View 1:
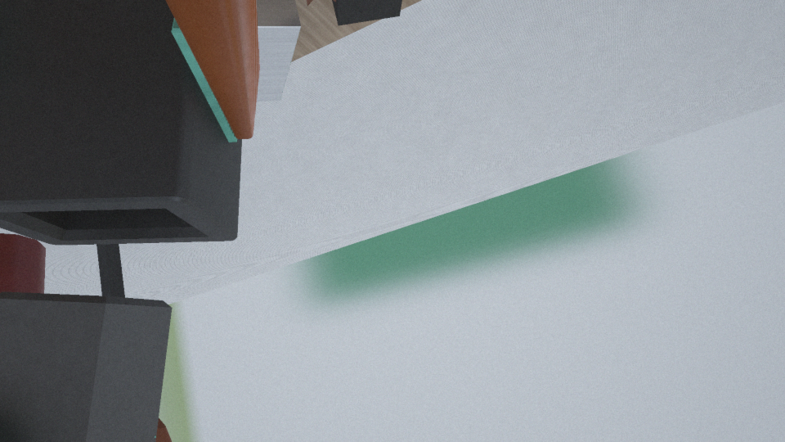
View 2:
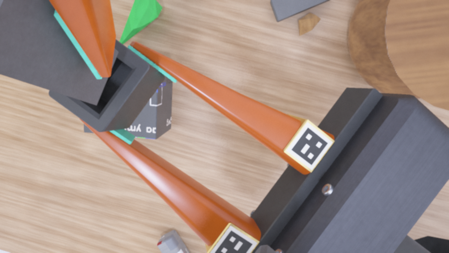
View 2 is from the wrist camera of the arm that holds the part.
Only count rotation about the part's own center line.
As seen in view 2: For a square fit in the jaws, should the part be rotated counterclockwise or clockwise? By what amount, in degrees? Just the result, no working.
Counterclockwise, 23 degrees
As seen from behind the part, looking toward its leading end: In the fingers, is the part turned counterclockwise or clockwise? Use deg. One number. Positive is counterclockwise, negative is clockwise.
-23
